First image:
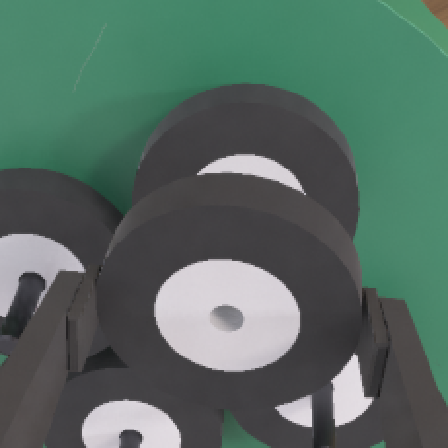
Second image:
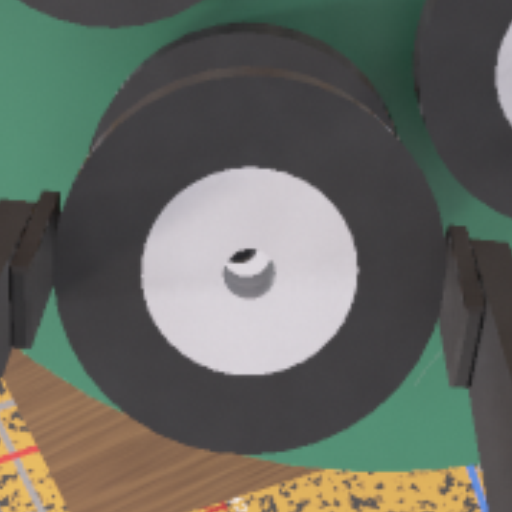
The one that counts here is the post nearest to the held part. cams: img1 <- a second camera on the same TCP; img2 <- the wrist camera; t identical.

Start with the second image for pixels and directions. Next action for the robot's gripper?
Swing the held part's tail end 3 degrees left and 5 degrees farther from the camera, pivoting on its leading end. Move the held part 1.1 mm left. Then push it straight on.
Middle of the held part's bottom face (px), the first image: (233, 281)
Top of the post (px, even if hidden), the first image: (240, 274)
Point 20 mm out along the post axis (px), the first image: (235, 348)
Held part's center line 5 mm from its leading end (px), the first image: (229, 300)
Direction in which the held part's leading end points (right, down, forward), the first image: [0.14, -0.69, 0.71]
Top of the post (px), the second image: (237, 246)
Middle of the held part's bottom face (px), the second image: (246, 252)
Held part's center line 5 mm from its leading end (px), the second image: (248, 263)
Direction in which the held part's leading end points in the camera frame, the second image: [0.00, -0.31, 0.95]
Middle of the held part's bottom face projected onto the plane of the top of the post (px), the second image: (247, 246)
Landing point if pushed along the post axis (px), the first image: (233, 274)
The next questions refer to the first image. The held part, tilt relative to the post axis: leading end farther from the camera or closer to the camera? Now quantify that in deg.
Closer, 5 degrees
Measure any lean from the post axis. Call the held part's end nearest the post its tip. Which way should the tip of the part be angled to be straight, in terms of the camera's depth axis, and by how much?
Away from the camera, 5°
